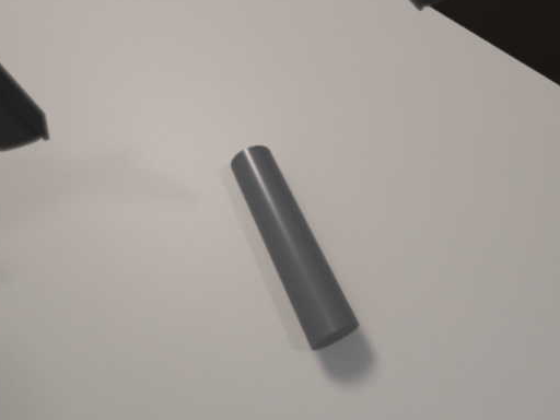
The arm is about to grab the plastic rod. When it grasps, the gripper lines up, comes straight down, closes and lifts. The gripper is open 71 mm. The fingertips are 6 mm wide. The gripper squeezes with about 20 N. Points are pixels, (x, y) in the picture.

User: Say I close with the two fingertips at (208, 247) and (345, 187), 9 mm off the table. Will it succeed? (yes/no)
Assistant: yes
